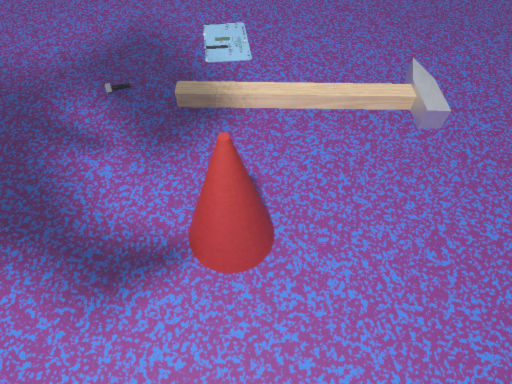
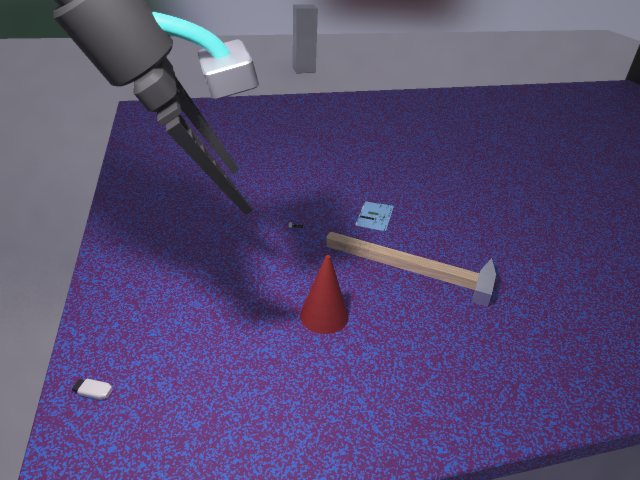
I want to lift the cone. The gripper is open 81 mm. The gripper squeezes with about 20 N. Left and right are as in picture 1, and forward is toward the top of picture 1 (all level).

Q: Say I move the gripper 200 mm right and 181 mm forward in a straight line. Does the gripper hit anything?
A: No
